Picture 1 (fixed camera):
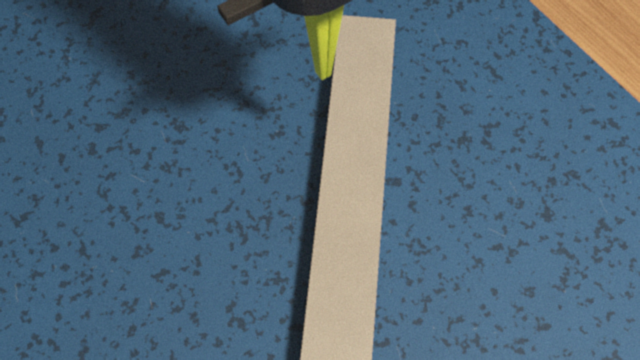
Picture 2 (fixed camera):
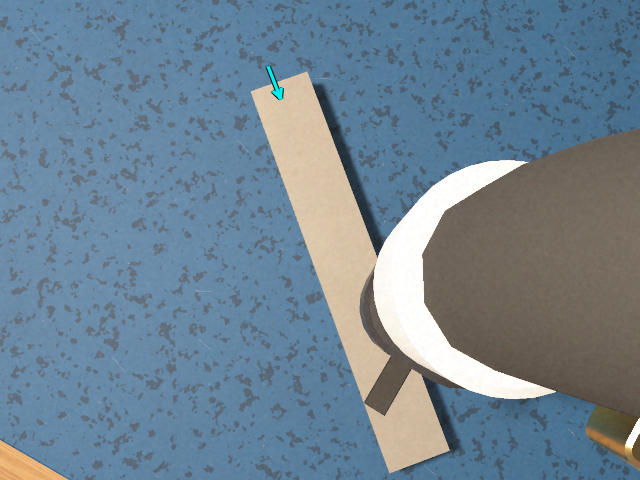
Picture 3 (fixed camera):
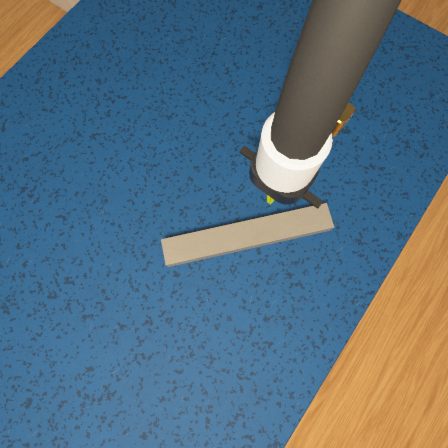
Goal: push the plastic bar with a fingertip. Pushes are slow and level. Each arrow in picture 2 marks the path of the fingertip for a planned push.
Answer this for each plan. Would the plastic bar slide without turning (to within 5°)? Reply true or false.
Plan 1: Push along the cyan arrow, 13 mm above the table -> true
